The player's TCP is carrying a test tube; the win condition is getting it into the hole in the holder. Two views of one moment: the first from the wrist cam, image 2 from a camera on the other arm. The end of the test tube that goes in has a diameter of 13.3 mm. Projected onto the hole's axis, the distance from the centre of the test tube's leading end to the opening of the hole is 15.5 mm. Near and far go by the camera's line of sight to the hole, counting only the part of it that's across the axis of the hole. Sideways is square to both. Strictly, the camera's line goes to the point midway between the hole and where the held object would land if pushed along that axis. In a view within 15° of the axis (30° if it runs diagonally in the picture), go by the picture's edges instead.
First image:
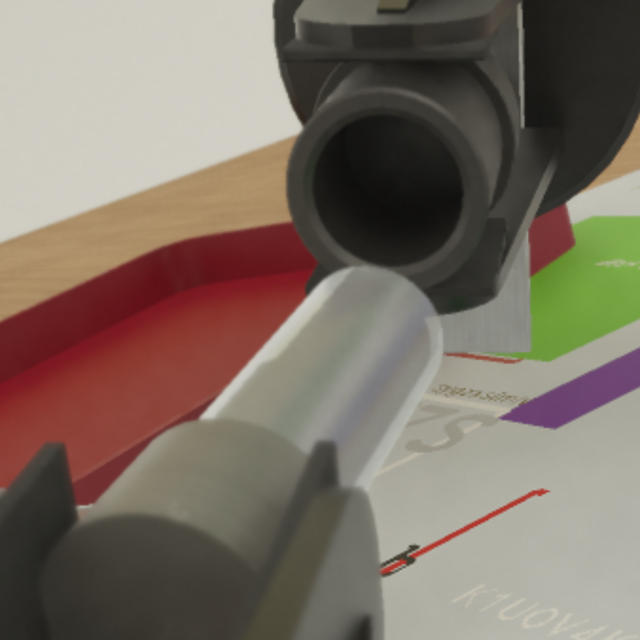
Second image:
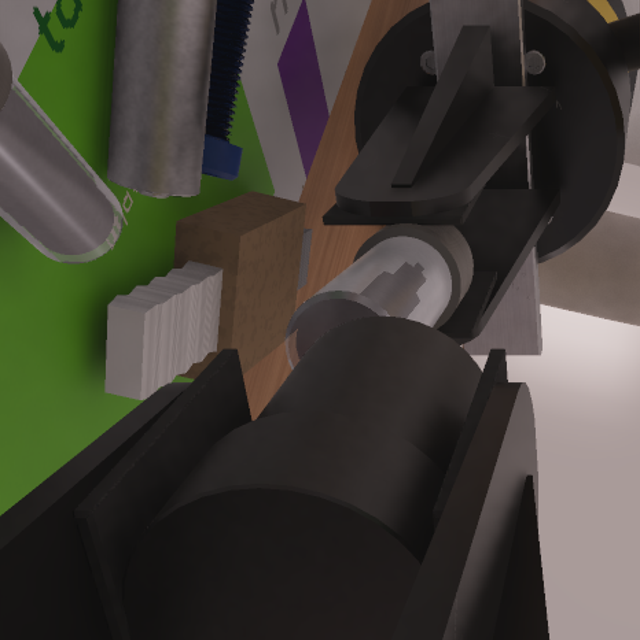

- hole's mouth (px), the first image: [387, 194]
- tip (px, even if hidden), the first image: [375, 333]
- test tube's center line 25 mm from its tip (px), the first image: [296, 441]
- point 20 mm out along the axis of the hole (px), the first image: [359, 247]
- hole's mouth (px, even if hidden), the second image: [395, 410]
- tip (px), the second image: [342, 351]
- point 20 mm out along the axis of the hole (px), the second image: [431, 337]
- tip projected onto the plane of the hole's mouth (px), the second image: [303, 409]
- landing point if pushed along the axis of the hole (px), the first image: [394, 285]

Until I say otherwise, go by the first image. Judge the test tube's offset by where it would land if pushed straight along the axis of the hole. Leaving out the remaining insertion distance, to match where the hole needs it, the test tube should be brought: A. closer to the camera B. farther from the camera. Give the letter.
A

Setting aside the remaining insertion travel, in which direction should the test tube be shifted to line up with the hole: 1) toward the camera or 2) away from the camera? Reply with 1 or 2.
1

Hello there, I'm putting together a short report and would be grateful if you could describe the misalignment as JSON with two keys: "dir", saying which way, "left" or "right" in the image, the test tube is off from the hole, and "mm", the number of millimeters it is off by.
{"dir": "right", "mm": 4.4}

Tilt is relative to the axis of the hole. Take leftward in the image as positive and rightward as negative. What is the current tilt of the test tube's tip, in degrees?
-5.6°

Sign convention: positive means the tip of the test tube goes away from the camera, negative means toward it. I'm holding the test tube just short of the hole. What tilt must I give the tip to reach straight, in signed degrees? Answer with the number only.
5.0

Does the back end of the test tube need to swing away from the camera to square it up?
No
